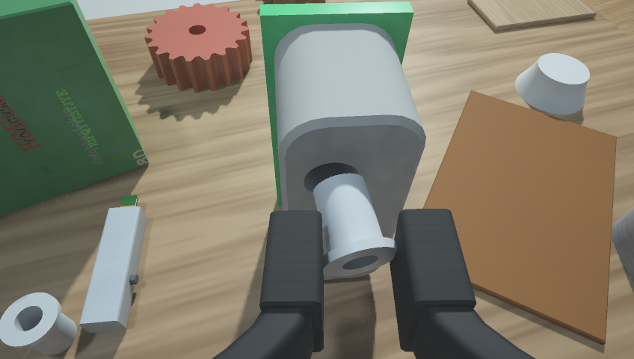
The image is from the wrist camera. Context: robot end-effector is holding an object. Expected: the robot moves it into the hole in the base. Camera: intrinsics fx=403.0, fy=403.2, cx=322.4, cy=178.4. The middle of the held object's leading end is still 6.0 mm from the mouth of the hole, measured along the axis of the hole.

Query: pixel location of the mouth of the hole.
x=331, y=180
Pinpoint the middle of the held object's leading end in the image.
x=338, y=187
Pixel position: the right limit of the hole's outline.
x=359, y=176
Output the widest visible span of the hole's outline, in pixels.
56
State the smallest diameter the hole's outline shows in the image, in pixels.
34
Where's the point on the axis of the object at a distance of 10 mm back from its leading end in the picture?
x=350, y=228
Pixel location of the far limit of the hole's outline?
x=334, y=196
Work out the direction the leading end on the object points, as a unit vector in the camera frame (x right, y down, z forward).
[-0.23, -0.85, 0.47]
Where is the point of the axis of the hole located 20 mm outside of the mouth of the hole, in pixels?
x=342, y=255
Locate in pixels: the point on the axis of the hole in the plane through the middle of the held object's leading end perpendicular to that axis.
x=334, y=200
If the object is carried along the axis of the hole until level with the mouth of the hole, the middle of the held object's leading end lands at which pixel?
x=335, y=166
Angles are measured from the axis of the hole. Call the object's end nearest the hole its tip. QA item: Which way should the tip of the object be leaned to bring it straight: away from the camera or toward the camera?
The tip should be leaned 8.8° away from the camera.
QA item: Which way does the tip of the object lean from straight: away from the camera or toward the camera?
The tip leans 8.8° toward the camera.
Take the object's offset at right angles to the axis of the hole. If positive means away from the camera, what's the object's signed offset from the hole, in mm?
-5 mm
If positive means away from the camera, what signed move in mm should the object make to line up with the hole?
+5 mm
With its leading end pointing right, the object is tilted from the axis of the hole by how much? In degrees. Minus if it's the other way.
-6.5
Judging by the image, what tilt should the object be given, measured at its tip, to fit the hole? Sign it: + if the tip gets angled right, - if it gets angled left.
6.5°
